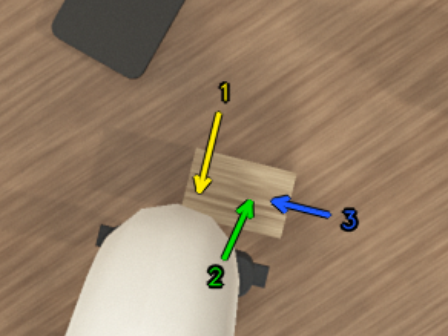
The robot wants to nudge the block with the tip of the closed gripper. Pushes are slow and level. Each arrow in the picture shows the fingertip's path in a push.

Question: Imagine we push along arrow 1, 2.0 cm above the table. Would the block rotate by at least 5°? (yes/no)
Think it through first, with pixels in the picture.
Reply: The push goes from (218, 113) to (199, 190).
In the picture, it goes mostly down.
The center of mass is at (238, 192).
The push's line passes left of the center of mass.
Pushing down, left of the center of mass, turns it counterclockwise.
Answer: yes
